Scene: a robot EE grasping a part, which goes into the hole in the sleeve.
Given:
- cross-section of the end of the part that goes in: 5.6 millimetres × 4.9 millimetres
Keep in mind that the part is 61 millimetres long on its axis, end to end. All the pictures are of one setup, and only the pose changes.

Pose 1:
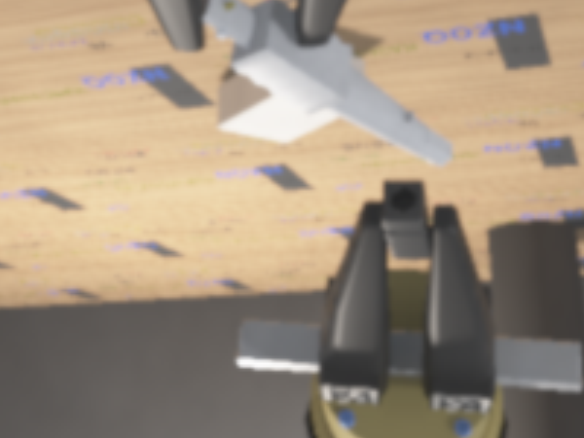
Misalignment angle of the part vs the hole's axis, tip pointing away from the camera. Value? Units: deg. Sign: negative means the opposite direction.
-8

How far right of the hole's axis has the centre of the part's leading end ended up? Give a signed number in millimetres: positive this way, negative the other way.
9.3

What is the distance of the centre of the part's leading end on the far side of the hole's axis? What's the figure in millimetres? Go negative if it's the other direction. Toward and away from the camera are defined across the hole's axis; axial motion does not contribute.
-2.0

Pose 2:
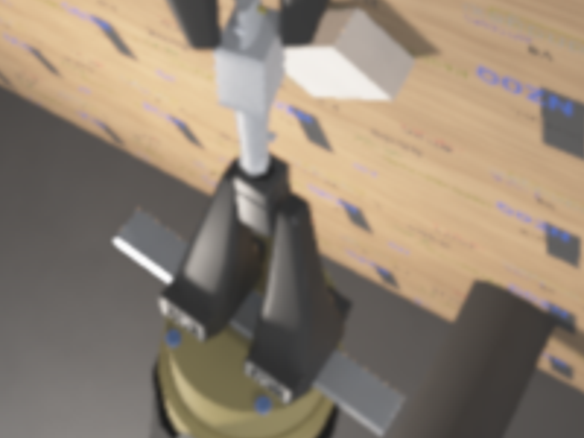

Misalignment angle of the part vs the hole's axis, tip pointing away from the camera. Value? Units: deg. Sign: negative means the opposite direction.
2

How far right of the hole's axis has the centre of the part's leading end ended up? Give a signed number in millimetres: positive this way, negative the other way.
-1.3

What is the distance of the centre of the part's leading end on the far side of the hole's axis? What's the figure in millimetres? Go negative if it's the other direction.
-3.6

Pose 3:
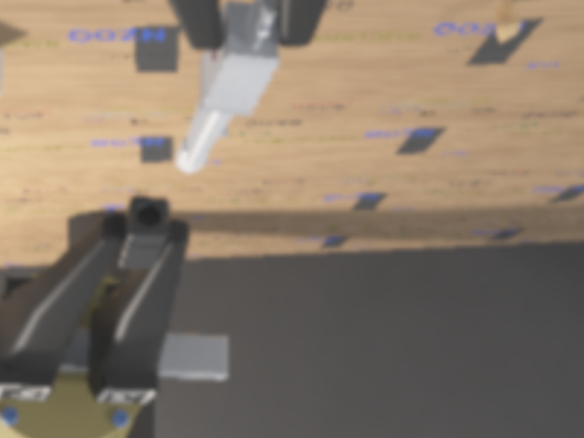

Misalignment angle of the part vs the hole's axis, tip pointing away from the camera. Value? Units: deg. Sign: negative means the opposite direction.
-1

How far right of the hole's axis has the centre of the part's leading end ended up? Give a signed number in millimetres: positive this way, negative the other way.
3.7

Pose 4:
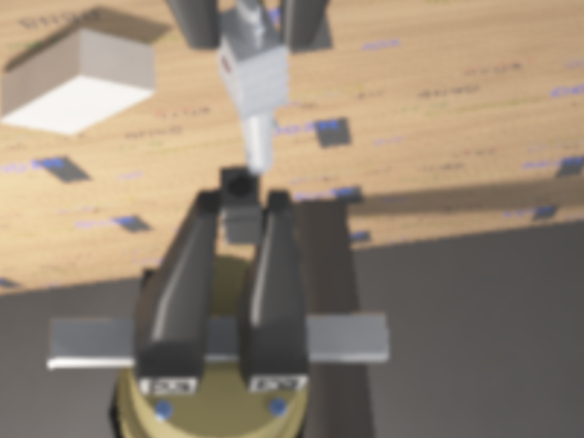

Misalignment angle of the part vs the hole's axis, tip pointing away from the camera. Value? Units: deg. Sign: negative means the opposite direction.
0

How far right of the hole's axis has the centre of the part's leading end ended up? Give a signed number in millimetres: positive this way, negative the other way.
4.1

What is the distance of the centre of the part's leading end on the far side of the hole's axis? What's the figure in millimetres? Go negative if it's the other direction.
1.7

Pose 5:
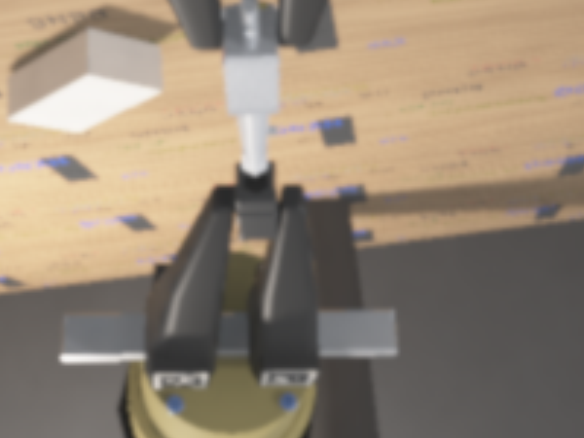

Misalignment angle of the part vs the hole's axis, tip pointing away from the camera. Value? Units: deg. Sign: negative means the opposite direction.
0

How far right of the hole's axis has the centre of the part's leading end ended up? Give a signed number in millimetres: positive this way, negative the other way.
0.0

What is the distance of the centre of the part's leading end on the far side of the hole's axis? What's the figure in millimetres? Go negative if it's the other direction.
0.0

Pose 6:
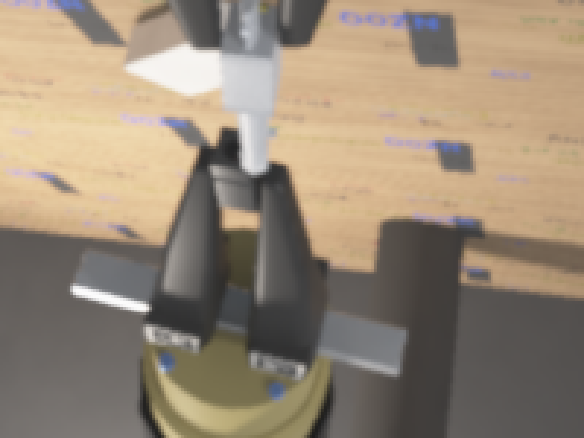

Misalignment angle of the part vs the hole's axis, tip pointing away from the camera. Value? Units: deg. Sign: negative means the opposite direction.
1

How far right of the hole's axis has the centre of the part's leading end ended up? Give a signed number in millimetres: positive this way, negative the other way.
3.5

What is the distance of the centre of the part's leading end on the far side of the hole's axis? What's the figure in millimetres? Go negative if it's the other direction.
-6.0

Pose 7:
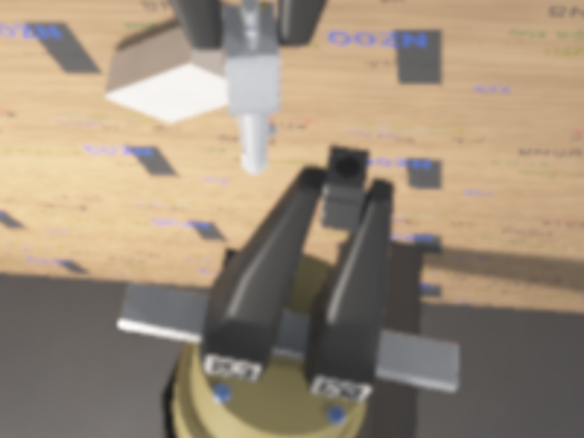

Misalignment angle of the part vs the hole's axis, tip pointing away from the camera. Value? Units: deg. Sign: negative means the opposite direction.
2

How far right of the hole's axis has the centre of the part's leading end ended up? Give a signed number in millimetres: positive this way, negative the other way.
-18.9

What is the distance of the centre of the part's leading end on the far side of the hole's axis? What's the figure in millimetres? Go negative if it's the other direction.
-2.8

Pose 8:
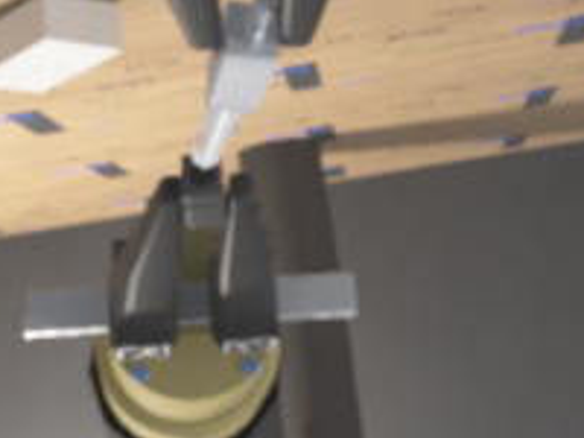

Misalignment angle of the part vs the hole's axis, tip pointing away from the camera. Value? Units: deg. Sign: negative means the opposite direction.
-1

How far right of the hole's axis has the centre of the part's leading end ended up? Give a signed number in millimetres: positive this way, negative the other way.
1.2
